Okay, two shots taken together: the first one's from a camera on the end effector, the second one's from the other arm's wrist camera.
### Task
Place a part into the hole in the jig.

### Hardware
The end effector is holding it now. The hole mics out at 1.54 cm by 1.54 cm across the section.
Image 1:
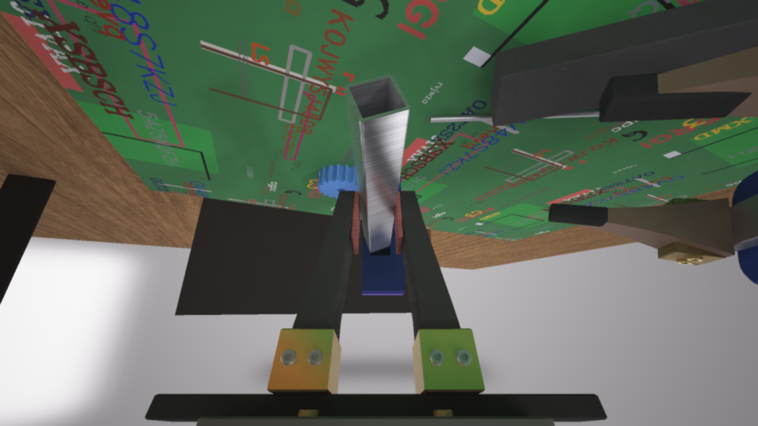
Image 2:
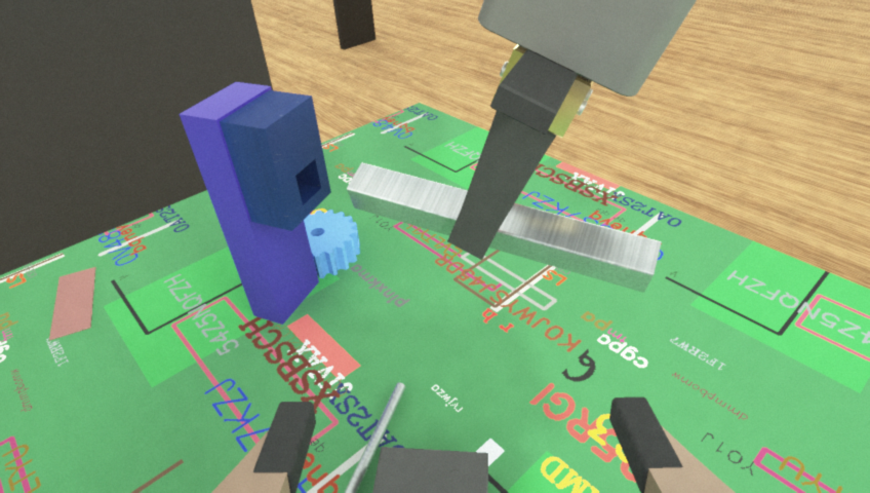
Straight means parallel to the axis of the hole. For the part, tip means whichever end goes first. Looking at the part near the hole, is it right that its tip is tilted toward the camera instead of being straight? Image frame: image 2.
Yes
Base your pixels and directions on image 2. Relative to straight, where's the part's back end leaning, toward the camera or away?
It's leaning away from the camera.
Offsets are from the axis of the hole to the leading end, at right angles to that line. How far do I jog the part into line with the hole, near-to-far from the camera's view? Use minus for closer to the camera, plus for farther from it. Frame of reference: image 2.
-2 mm
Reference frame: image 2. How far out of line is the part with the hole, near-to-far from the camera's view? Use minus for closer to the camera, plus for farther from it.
+2 mm
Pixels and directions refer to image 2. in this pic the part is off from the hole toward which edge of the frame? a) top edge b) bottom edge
a
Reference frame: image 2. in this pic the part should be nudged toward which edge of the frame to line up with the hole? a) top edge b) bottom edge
b
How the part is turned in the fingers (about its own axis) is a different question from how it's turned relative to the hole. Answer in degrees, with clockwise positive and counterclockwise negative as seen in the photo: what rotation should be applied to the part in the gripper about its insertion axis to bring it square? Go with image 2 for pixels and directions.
+20°
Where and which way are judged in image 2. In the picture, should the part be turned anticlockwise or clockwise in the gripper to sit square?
clockwise
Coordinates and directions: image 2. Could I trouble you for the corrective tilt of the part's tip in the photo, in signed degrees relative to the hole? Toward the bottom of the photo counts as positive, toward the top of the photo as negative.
+4°
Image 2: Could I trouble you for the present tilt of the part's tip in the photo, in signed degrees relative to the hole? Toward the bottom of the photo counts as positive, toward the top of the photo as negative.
-4°
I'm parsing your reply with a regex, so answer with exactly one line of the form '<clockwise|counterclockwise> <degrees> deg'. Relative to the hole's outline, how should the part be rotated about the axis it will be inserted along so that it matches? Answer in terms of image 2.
clockwise 20 deg
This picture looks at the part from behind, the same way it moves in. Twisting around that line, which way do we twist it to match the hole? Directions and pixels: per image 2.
Clockwise.
